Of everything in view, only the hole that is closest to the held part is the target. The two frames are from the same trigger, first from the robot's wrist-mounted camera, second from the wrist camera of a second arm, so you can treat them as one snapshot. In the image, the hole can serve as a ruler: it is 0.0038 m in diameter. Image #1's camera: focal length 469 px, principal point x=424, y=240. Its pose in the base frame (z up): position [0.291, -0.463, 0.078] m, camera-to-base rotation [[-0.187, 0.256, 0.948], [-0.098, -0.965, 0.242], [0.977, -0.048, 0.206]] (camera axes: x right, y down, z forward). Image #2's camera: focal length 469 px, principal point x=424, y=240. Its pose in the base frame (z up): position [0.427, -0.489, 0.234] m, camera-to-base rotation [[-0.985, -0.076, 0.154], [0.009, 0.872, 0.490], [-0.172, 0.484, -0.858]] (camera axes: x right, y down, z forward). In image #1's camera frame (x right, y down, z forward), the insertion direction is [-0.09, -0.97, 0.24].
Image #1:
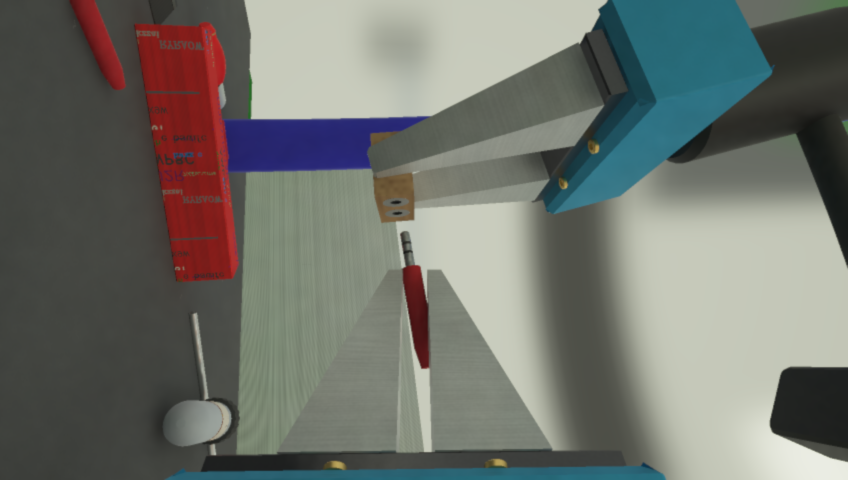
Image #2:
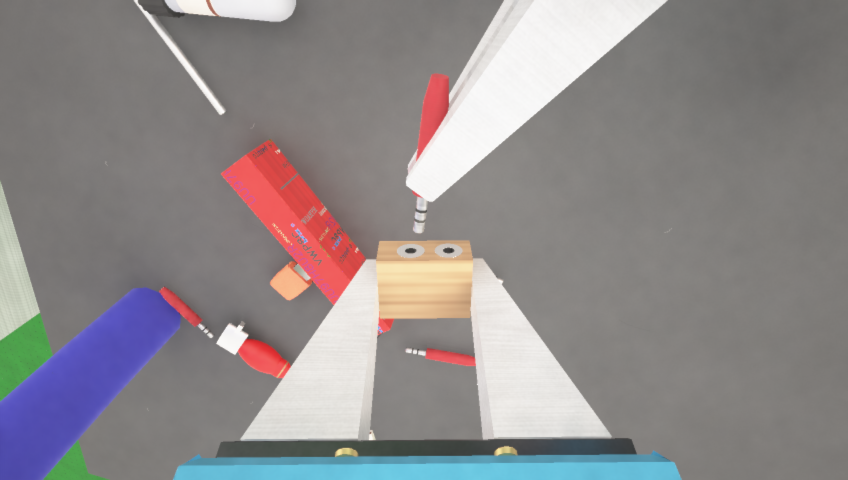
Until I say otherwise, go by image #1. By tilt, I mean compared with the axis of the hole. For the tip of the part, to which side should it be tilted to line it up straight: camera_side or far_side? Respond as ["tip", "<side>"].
["tip", "camera_side"]
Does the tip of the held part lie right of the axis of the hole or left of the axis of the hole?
right
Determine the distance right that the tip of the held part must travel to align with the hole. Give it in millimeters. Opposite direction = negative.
-2.0
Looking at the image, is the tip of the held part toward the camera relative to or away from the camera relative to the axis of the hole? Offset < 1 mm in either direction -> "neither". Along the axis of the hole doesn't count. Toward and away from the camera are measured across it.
toward
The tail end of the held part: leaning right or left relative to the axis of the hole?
right
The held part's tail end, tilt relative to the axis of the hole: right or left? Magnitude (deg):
right, 5 degrees
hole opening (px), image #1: x=397, y=213
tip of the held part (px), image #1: x=404, y=232
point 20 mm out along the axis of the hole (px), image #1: x=401, y=265
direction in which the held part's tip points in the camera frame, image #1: [-0.17, -0.91, 0.37]
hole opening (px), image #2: x=410, y=250
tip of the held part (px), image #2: x=418, y=231
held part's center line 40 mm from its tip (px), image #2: x=435, y=107
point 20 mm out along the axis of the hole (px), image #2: x=409, y=194
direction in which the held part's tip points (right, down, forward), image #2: [-0.12, 0.83, 0.55]
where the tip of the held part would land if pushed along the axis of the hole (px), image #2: x=418, y=253
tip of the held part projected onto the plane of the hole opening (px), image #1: x=402, y=210
